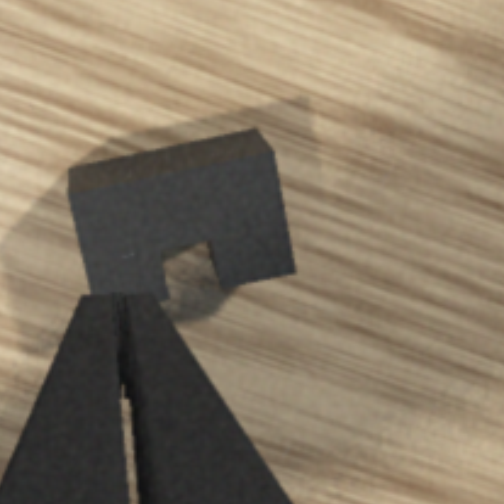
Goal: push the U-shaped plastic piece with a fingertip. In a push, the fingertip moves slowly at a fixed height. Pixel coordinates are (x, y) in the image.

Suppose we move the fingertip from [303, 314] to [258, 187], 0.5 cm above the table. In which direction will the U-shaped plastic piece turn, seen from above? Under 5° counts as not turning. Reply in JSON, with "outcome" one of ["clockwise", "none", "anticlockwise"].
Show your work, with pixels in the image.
In the image, it goes mostly up.
The center of mass is at [177, 214]. Projected to the push's height, it's at [174, 204].
The push's line passes right of the center of mass.
Pushing up, right of the center of mass, turns it counterclockwise.
Answer: {"outcome": "anticlockwise"}
